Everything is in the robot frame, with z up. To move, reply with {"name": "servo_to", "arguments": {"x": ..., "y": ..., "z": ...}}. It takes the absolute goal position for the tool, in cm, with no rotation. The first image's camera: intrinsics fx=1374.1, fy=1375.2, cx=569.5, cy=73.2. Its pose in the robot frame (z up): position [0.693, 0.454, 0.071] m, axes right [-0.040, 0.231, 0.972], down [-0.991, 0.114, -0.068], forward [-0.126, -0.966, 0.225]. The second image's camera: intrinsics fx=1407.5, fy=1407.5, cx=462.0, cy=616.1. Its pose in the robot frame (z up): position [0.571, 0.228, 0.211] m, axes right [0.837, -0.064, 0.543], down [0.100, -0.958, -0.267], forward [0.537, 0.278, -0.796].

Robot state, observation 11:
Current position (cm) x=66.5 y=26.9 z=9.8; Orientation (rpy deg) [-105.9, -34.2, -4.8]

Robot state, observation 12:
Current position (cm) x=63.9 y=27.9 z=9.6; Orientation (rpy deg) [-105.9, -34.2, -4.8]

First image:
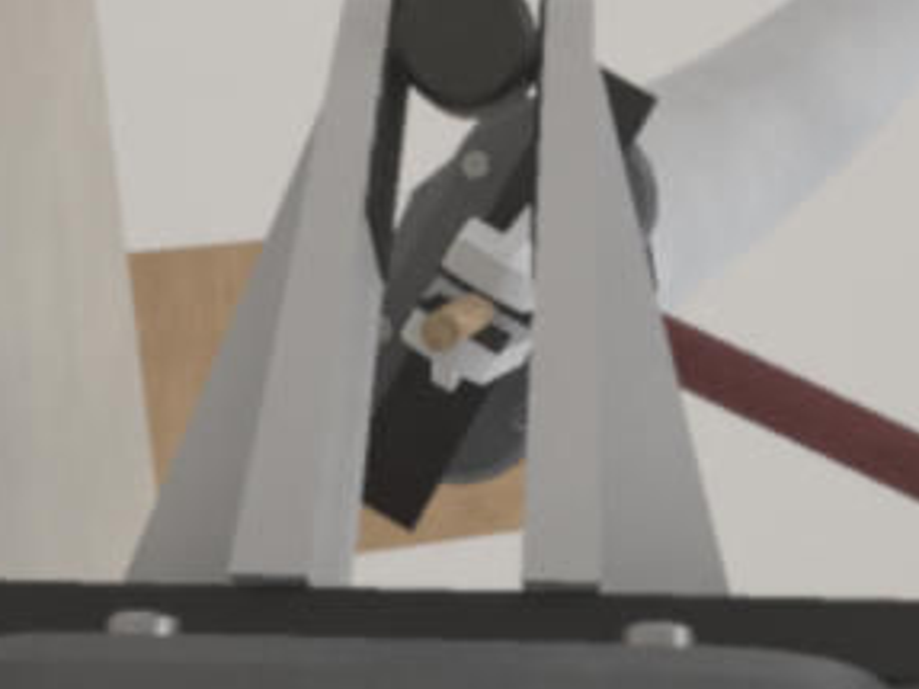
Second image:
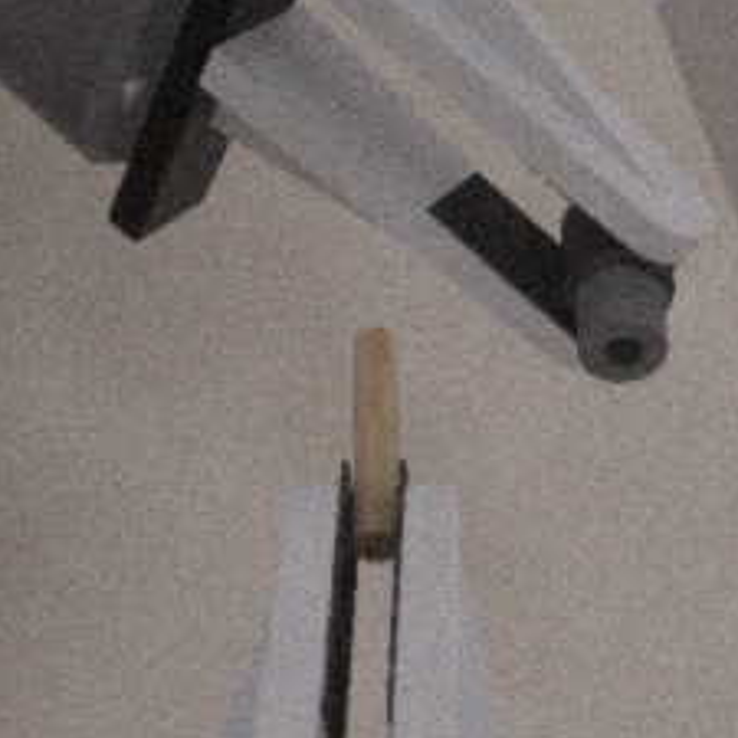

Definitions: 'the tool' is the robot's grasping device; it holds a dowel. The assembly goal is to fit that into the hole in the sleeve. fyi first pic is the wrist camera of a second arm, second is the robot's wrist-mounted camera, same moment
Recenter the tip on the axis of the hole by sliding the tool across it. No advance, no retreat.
{"name": "servo_to", "arguments": {"x": 66.8, "y": 27.4, "z": 10.4}}

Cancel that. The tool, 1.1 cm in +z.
{"name": "servo_to", "arguments": {"x": 63.9, "y": 27.9, "z": 10.7}}

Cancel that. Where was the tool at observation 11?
x=66.5 y=26.9 z=9.8
